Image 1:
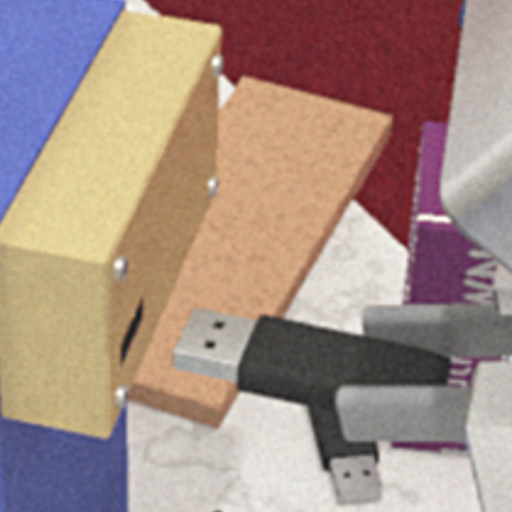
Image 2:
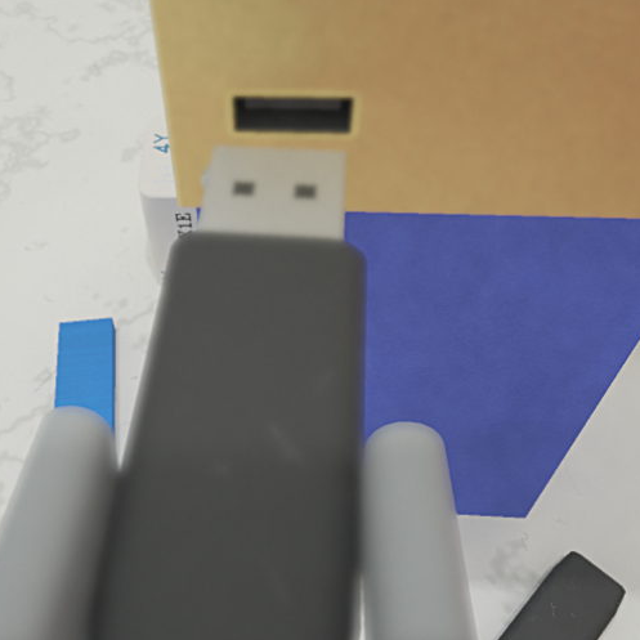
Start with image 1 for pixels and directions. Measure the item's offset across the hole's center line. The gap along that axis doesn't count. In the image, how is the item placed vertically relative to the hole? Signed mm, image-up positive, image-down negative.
+0.8 mm

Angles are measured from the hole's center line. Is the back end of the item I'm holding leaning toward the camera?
Yes.

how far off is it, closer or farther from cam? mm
closer, 2.0 mm

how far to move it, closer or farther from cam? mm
farther, 2.0 mm

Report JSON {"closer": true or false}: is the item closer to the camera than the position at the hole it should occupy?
{"closer": true}
